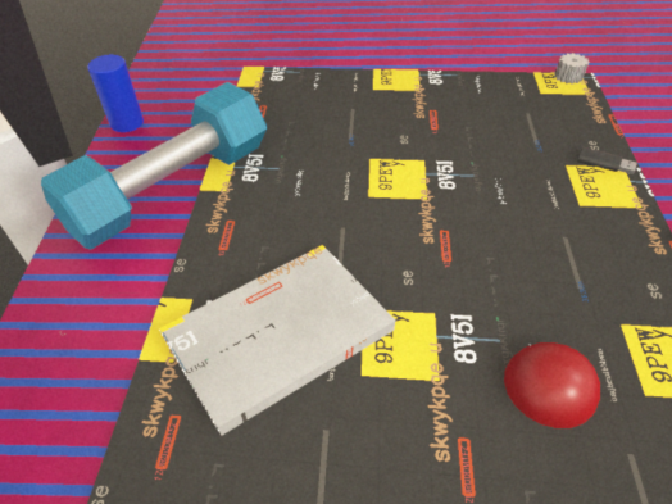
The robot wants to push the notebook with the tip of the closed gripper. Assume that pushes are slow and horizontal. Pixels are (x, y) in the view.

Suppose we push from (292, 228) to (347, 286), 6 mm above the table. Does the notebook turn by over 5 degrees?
Yes
